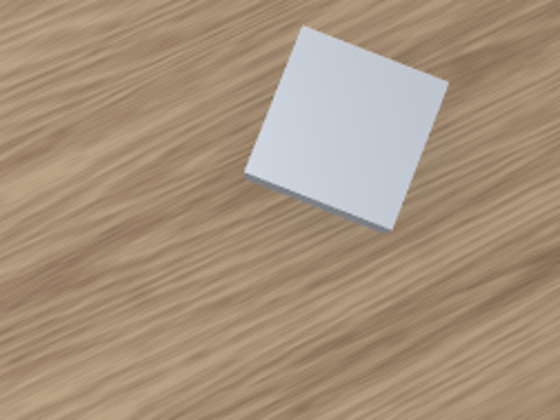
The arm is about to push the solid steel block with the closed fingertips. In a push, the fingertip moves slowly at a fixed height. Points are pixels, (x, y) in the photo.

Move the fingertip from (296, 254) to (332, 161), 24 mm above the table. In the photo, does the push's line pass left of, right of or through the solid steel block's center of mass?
Through it

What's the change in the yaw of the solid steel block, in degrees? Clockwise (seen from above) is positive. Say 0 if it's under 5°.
0
